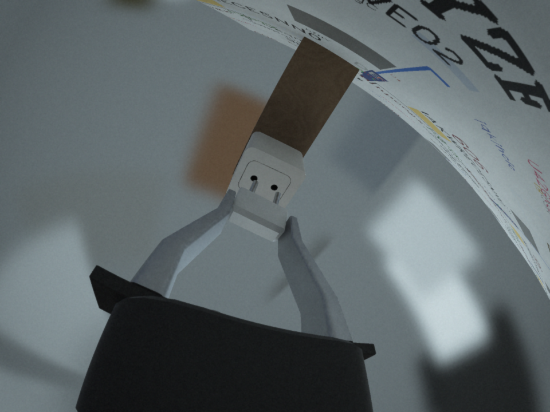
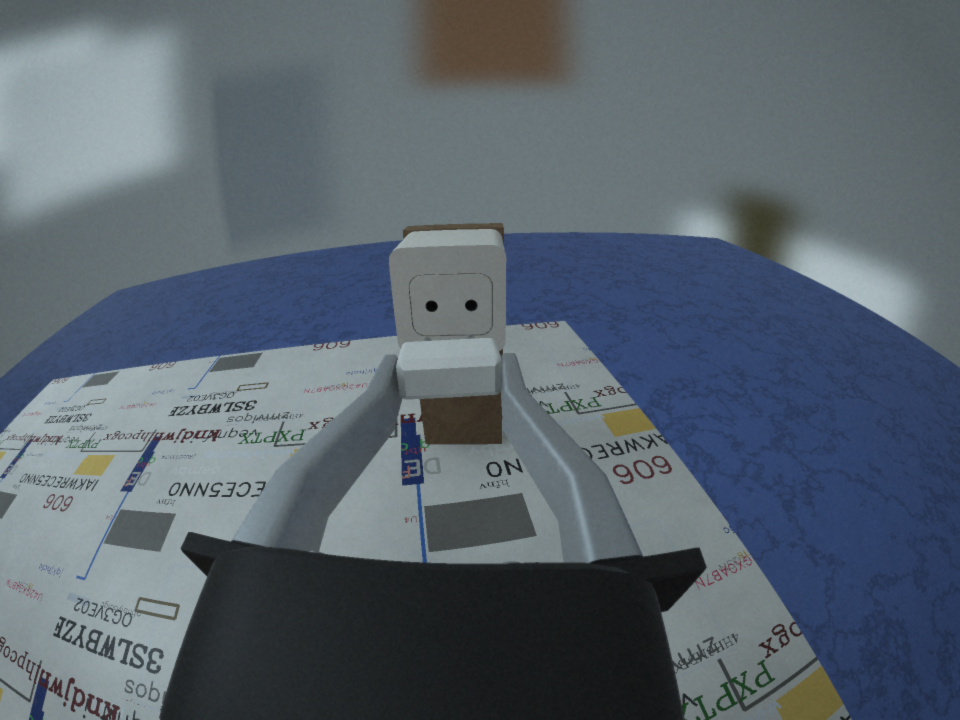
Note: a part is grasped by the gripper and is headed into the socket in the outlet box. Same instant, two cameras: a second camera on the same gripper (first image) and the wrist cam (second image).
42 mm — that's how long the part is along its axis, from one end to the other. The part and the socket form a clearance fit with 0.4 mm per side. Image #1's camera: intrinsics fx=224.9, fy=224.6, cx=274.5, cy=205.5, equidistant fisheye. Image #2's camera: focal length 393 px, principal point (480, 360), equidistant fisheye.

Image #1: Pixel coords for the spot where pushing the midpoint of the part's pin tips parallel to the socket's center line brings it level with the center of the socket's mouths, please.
(268, 175)

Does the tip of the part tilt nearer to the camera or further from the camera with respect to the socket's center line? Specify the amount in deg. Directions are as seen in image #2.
8° further

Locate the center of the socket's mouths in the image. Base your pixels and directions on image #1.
(264, 183)

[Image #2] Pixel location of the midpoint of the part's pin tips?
(448, 340)

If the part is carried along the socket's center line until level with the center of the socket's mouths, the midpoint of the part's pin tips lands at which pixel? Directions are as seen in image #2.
(452, 322)

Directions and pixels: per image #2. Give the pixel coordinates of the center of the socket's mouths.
(451, 305)

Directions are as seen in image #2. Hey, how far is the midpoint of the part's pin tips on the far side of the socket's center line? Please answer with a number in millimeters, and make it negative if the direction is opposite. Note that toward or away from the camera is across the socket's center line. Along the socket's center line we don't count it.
+8

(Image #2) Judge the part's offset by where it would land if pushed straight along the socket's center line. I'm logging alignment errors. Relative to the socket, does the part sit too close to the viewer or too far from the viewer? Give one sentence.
It sits too far from the viewer.

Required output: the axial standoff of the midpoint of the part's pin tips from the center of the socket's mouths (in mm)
20

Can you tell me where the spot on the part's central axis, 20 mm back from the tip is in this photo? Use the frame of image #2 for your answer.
(449, 357)

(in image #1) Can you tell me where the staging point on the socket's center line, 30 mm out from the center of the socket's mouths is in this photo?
(261, 203)

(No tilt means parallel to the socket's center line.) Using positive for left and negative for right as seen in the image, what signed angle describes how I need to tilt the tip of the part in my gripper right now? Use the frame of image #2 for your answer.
-4°

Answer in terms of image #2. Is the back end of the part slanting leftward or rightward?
It slants rightward.

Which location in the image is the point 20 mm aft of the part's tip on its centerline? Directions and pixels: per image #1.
(261, 204)

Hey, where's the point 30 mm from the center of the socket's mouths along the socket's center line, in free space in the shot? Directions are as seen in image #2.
(445, 332)

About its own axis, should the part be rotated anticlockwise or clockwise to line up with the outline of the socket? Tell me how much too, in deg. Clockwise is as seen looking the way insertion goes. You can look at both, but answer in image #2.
0°

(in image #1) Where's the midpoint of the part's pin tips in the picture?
(267, 187)

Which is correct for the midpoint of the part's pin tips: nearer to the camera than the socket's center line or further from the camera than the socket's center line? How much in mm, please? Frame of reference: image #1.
8 mm nearer

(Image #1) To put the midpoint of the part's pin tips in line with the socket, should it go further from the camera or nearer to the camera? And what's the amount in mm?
8 mm further
